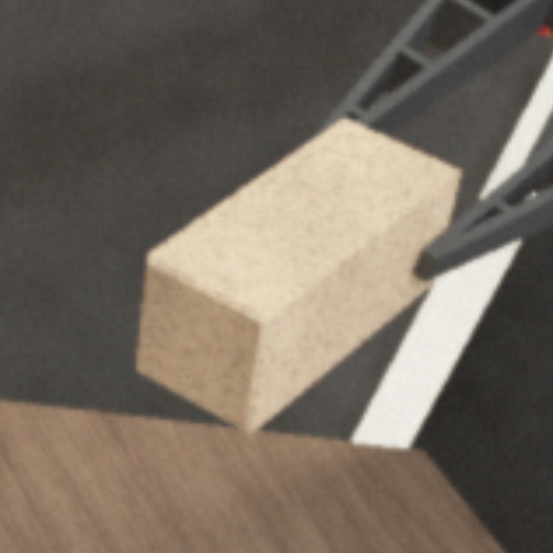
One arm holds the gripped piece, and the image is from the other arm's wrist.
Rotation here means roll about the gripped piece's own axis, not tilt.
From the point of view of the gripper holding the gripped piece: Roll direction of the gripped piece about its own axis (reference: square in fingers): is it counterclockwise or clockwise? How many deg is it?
clockwise, 10 deg
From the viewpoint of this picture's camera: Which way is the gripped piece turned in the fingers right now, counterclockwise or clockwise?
counterclockwise
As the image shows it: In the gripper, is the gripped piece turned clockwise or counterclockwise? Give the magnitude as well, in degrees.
counterclockwise, 10 deg
